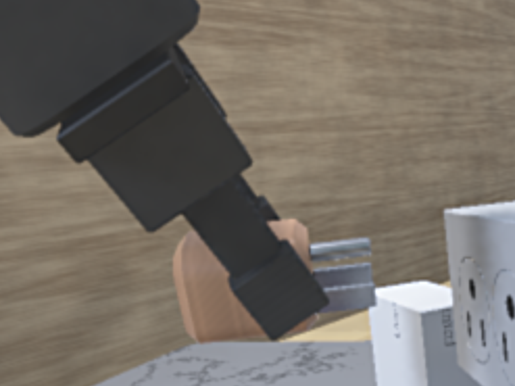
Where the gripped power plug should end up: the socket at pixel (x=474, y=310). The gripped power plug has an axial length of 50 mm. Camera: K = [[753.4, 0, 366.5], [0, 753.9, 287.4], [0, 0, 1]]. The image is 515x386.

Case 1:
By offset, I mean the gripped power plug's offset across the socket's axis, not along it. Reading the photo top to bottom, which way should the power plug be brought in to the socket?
Toward the bottom

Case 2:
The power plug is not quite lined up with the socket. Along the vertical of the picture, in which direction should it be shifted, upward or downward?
Downward

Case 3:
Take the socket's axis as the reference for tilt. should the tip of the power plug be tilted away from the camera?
yes

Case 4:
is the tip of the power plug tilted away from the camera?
no

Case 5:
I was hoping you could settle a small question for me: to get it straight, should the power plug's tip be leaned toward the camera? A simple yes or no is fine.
No
